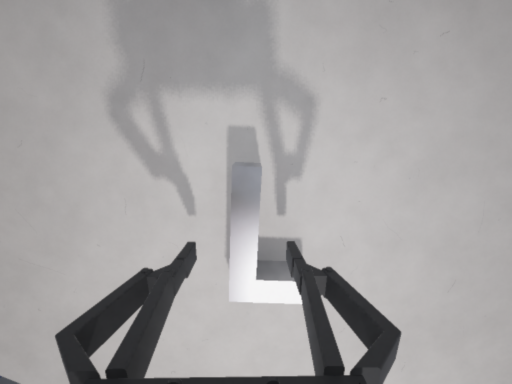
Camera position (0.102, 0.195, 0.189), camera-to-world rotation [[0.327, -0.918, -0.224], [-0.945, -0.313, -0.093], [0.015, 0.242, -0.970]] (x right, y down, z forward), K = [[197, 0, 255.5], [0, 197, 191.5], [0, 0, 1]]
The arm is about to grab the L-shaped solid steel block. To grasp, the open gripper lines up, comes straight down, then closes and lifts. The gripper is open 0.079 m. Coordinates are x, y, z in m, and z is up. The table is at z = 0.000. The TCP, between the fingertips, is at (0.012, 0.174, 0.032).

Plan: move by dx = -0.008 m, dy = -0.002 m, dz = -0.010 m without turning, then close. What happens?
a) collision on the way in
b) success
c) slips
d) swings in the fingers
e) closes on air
b
